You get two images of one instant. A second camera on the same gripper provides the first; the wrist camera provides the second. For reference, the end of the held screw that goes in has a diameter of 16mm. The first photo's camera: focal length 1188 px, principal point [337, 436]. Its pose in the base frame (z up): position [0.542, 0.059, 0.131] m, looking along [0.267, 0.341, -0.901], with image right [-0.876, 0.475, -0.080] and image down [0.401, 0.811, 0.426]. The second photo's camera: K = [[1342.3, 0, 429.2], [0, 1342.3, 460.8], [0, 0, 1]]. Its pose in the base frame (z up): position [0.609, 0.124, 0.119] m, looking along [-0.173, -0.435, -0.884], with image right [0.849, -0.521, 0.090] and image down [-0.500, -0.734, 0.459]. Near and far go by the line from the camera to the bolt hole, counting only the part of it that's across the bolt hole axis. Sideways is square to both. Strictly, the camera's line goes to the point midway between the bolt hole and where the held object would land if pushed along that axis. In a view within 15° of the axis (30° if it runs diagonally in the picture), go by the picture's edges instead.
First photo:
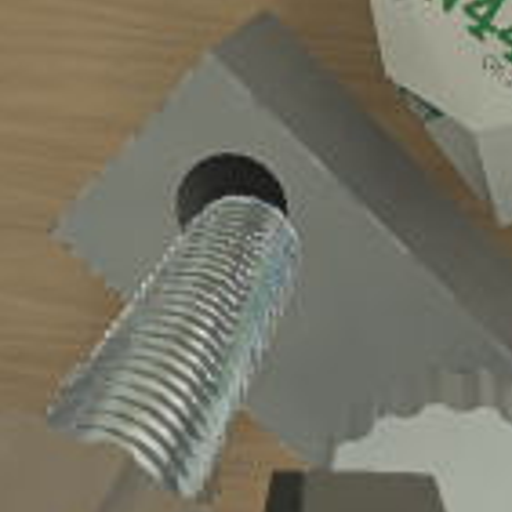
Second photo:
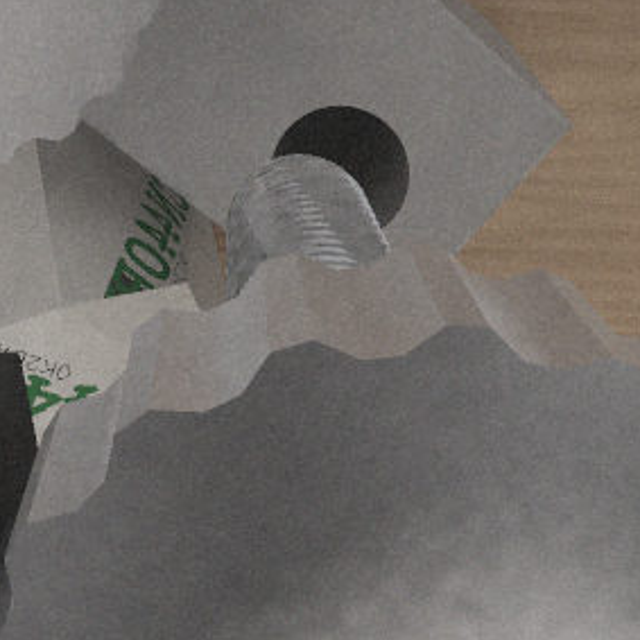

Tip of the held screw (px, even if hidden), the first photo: [244, 250]
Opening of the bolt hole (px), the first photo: [231, 210]
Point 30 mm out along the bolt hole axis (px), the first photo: [193, 271]
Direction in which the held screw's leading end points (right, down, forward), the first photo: [0.13, -0.48, 0.87]
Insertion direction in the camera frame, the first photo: [0.08, -0.43, 0.90]
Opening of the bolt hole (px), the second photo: [340, 175]
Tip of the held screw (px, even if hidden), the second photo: [299, 225]
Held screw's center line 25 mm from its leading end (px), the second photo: [314, 291]
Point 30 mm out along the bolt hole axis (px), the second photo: [349, 256]
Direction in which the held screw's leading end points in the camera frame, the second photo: [-0.14, -0.40, 0.91]
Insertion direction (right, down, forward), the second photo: [-0.09, -0.46, 0.88]
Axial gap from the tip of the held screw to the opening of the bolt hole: 19.5 mm
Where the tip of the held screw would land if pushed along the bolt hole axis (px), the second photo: [299, 176]
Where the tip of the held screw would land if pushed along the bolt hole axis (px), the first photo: [264, 213]

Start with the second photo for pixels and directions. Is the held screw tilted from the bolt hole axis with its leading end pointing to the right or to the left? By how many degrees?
3° left

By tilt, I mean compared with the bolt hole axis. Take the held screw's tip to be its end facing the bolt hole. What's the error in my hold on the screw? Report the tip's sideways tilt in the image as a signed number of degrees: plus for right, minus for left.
-3°

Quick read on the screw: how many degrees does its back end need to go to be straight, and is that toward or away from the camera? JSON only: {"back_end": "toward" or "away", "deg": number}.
{"back_end": "away", "deg": 4}

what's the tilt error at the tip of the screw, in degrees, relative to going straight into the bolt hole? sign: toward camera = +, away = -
-4°
